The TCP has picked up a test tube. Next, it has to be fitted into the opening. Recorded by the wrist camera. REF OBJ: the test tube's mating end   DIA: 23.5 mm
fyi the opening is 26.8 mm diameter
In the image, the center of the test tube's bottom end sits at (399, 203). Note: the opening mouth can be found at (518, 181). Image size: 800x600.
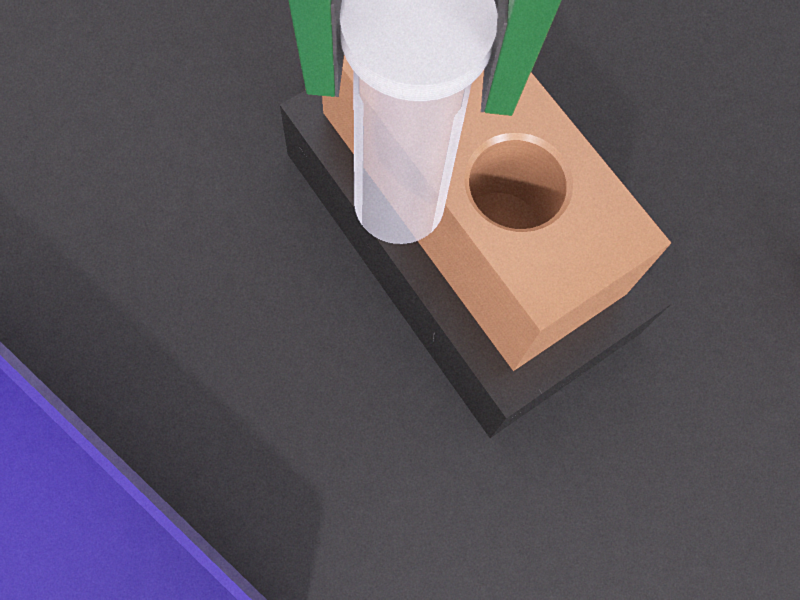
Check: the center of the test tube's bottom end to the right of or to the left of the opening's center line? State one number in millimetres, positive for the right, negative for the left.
-29.5
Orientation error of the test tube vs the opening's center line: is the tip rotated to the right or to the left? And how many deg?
0 degrees
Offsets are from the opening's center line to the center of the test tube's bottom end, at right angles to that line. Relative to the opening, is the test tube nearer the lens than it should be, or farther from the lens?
Nearer
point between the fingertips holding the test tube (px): (412, 78)
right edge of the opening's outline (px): (566, 193)
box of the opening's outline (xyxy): [469, 137, 567, 226]
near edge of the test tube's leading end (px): (389, 239)
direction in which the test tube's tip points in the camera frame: [-0.04, 0.32, 0.95]
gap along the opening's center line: 4.5 mm
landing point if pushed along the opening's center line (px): (398, 210)
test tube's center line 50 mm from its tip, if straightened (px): (409, 103)
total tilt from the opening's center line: 0 degrees
